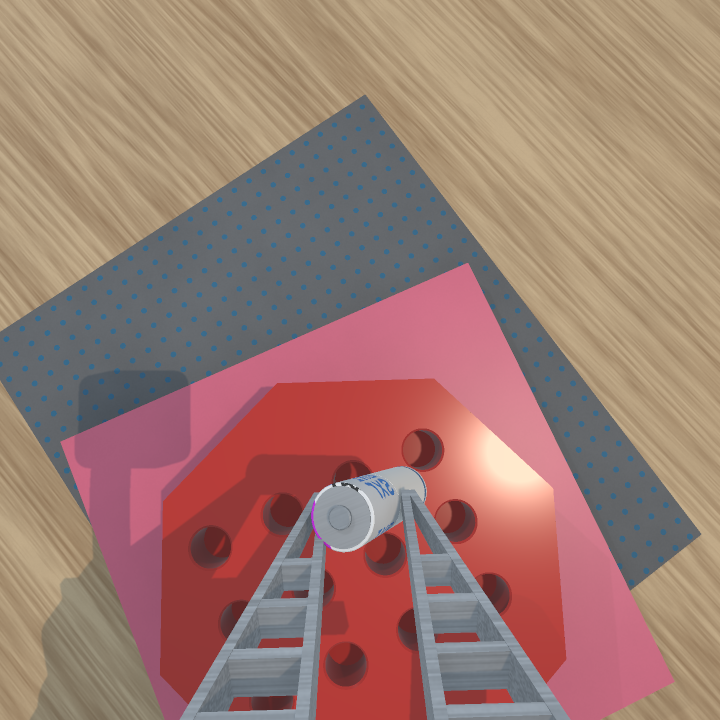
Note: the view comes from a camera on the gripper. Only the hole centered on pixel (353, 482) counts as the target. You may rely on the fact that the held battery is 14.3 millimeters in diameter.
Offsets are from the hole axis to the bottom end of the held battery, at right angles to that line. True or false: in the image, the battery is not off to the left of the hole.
True
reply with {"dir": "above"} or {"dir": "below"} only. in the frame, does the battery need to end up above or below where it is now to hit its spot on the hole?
{"dir": "below"}
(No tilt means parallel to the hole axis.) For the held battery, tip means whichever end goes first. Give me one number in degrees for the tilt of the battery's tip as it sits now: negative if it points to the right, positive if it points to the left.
-20°
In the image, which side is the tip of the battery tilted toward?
Right
